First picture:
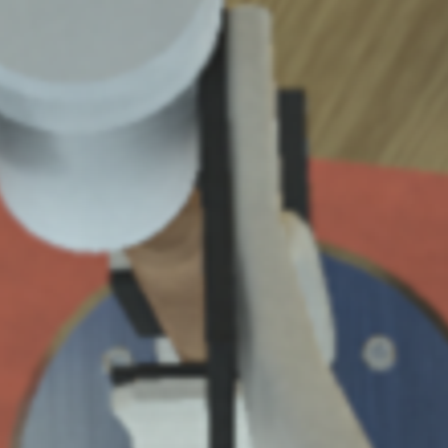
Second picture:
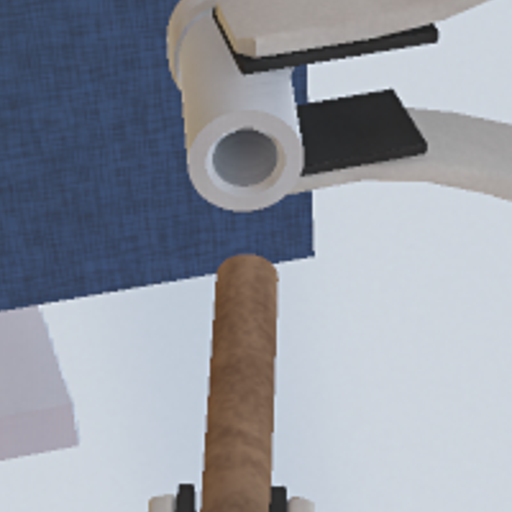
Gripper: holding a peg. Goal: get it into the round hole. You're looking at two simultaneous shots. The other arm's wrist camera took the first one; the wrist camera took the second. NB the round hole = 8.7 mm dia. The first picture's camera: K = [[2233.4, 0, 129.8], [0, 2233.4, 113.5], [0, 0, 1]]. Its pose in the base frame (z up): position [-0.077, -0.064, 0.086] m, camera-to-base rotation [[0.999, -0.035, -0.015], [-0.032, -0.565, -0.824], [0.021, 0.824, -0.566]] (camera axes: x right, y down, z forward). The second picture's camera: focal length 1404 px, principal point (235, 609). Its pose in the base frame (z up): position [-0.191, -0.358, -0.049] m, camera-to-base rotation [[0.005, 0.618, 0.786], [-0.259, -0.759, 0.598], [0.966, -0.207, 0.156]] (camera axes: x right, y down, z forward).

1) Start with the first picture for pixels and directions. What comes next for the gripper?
Tilt the peg's tail end 5° left and 6° towards the camera, pivoting on its leading end. Move the peg 4.7 mm left and 0.8 mm towards the camera. Then push it straight in.
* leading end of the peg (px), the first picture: (161, 218)
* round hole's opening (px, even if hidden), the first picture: (95, 155)
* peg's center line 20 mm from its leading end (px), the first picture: (183, 272)
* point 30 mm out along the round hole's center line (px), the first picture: (110, 286)
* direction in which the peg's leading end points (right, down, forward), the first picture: [-0.11, -0.29, -0.95]
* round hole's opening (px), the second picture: (245, 162)
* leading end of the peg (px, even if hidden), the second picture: (247, 271)
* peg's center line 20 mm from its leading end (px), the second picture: (241, 390)
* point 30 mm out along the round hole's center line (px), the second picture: (264, 311)
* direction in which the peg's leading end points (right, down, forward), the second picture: [0.04, -0.84, 0.54]
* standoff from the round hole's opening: 16.5 mm
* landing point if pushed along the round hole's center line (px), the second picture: (238, 193)
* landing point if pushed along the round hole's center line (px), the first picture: (157, 140)
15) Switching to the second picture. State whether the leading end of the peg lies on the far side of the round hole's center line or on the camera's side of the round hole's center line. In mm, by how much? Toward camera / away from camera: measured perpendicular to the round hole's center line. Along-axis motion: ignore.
4.6 mm to the far side
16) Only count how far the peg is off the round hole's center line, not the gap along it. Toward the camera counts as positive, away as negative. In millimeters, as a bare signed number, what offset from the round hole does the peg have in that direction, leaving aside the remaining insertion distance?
-4.6
